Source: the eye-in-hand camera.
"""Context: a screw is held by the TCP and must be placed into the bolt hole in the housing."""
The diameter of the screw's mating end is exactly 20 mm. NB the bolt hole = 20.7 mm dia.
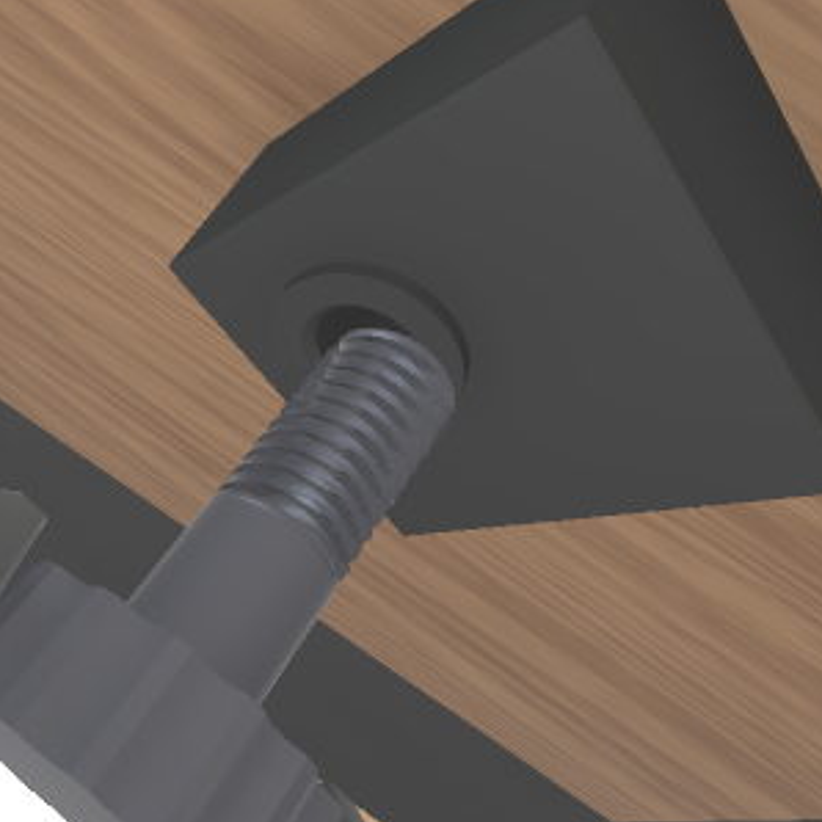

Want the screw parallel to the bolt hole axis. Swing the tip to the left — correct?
Yes
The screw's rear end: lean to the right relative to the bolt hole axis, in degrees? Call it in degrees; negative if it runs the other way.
-6
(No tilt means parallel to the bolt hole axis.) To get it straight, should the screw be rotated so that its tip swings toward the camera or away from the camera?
Away from the camera
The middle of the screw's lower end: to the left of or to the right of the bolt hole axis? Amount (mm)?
Right, 6.3 mm
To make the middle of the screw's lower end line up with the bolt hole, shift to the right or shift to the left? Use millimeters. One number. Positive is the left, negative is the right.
6.3
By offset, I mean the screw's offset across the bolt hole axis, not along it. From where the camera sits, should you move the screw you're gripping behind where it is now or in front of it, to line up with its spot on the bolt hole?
Behind
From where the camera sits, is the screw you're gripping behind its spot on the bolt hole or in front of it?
In front
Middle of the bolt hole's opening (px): (361, 356)
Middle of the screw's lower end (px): (393, 378)
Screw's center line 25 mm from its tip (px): (304, 499)
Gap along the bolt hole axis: 25.5 mm
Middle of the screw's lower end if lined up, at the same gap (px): (306, 452)
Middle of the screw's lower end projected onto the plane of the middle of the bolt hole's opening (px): (449, 272)
